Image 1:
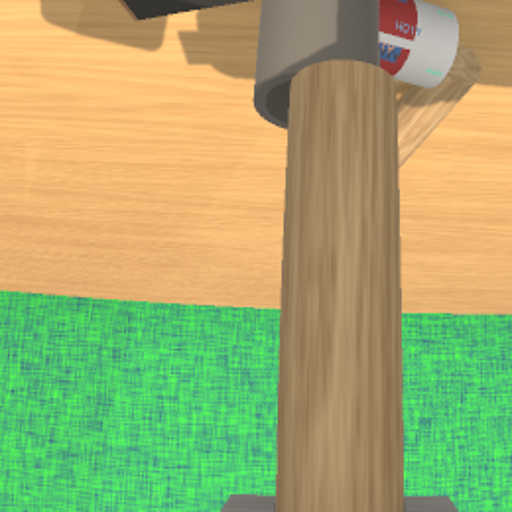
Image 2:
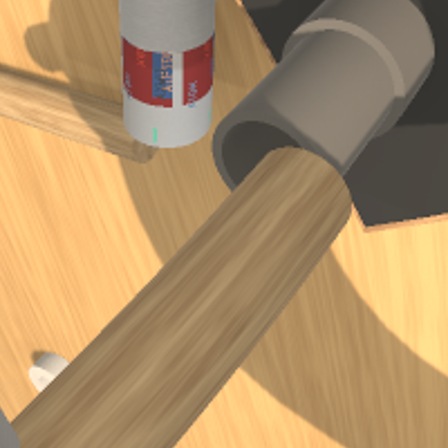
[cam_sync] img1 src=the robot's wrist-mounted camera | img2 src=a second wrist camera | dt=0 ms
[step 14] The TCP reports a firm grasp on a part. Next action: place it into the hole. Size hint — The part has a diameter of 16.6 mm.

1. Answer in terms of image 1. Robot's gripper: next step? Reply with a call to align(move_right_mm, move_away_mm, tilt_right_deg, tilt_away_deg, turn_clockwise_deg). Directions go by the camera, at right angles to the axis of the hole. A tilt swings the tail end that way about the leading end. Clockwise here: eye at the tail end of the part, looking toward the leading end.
align(-4.2, 5.6, 0, 0, 0)
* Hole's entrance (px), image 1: (316, 104)
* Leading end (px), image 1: (343, 88)
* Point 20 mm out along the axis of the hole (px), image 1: (313, 220)
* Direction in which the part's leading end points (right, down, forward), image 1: [0.00, -0.91, 0.42]
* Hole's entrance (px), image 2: (267, 167)
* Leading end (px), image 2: (303, 192)
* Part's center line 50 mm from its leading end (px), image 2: (104, 423)
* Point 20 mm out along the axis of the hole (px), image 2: (198, 244)
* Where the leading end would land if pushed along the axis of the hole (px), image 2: (304, 191)
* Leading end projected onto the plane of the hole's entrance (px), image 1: (343, 87)

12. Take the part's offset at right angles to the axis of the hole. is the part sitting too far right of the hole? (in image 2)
yes

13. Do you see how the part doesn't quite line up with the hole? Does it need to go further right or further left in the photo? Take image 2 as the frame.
It needs to go further left.
